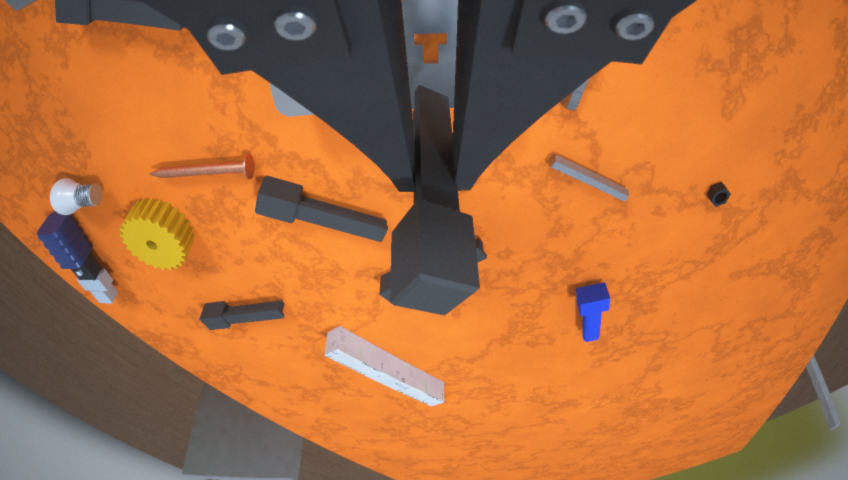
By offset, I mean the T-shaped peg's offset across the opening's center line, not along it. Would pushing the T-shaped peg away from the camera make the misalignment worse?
Yes
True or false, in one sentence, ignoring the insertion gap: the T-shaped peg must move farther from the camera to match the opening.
False, it must not move farther from the camera.
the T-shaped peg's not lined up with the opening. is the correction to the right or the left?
to the right
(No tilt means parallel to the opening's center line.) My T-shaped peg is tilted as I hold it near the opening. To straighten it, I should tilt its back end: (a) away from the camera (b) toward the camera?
b
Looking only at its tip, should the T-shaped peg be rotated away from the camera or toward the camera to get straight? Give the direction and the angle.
Away from the camera, 10°
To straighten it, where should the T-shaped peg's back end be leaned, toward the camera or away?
It should be leaned toward the camera.
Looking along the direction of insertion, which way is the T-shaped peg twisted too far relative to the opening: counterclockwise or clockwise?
clockwise
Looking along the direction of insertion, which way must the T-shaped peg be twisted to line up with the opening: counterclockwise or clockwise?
counterclockwise
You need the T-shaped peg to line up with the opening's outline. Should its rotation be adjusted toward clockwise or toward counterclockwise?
It should be adjusted toward counterclockwise.
